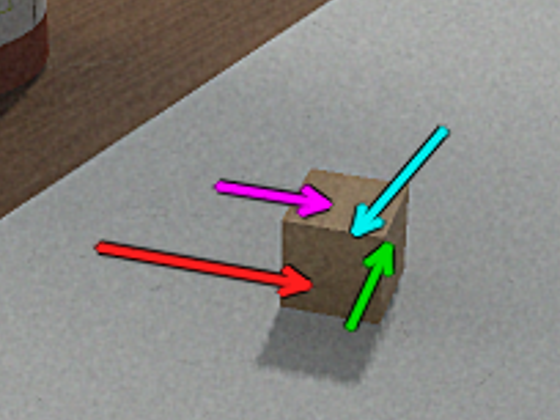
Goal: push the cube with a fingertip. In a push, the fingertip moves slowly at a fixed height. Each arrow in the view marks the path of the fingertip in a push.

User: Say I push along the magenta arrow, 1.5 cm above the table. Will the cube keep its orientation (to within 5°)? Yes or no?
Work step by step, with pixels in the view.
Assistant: The push goes from (220, 186) to (325, 204).
In the view, it goes mostly right.
The center of mass is at (344, 245). Projected to the push's height, it's at (345, 234).
The push's line passes above the center of mass.
Pushing right, above the center of mass, turns it clockwise.
Answer: No
